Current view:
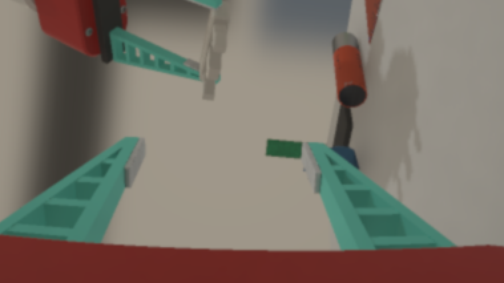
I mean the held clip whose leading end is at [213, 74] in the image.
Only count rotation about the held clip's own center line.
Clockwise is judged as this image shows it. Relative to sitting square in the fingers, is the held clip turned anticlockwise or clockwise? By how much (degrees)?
10° clockwise
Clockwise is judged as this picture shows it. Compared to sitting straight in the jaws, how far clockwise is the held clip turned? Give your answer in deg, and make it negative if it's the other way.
10
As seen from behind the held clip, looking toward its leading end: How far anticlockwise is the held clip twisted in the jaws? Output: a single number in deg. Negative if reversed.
10
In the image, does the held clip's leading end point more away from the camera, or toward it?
Toward
